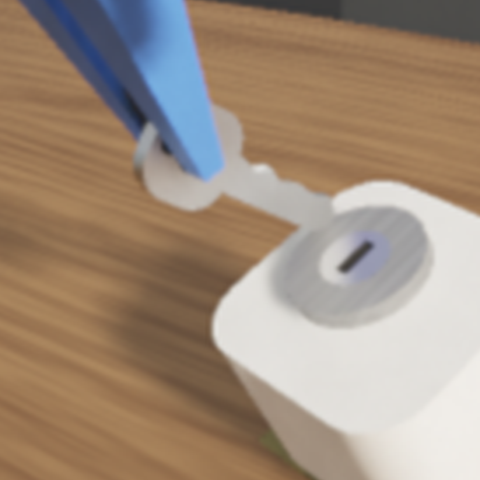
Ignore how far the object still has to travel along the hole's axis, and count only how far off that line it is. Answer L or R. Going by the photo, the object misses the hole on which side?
L
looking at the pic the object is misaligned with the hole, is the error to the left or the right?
to the left
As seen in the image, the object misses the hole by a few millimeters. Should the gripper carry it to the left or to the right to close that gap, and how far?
To the right, 1.1 mm
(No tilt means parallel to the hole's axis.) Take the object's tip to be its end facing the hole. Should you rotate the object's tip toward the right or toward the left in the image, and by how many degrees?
Toward the left, 26°
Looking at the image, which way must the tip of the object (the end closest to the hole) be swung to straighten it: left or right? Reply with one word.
left
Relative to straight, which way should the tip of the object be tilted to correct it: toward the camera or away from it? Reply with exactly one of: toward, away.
toward
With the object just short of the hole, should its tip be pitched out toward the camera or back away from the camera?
Out toward the camera
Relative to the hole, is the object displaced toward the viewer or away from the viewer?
Away from the viewer
